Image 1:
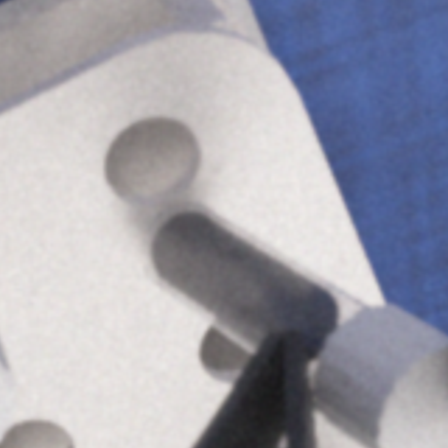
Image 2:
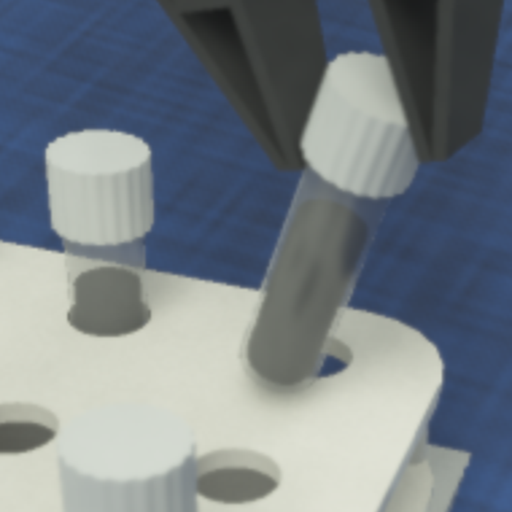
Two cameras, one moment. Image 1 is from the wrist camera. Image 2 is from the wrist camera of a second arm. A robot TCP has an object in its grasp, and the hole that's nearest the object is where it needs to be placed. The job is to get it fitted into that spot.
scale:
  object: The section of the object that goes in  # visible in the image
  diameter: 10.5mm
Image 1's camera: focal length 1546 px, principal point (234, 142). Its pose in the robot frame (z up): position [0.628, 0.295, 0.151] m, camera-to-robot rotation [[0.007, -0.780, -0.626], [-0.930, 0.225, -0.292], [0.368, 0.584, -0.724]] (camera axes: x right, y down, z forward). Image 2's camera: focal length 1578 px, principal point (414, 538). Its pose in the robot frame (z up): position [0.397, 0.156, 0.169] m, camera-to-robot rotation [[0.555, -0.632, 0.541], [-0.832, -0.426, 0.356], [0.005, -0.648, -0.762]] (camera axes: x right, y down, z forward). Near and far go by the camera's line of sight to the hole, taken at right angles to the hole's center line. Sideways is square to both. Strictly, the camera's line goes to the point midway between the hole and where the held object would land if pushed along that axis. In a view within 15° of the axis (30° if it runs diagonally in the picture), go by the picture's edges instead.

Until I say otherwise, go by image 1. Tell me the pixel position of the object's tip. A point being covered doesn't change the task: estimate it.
(176, 242)
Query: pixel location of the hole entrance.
(152, 162)
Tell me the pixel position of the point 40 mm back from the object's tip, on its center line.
(414, 398)
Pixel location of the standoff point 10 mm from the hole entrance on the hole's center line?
(176, 204)
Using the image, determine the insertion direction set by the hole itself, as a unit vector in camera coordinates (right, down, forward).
[-0.30, -0.43, 0.85]
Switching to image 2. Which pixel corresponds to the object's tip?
(276, 367)
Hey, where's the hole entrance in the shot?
(310, 355)
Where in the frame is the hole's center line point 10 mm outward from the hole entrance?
(311, 289)
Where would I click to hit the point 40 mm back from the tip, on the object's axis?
(377, 107)
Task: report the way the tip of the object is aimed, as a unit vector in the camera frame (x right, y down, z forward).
[-0.34, 0.64, 0.69]
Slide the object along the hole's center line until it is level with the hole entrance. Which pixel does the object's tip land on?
(276, 387)
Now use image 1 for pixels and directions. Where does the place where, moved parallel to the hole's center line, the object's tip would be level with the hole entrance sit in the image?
(169, 229)
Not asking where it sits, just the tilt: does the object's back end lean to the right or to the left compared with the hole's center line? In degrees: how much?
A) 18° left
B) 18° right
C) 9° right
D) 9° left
B
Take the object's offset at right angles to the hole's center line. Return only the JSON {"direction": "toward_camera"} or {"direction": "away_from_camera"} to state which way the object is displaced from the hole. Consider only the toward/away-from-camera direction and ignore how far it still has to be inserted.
{"direction": "away_from_camera"}
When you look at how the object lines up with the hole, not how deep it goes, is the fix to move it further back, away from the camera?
No
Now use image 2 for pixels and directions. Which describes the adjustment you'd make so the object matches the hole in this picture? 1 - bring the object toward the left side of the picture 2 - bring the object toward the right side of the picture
2
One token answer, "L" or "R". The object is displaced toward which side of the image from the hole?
L
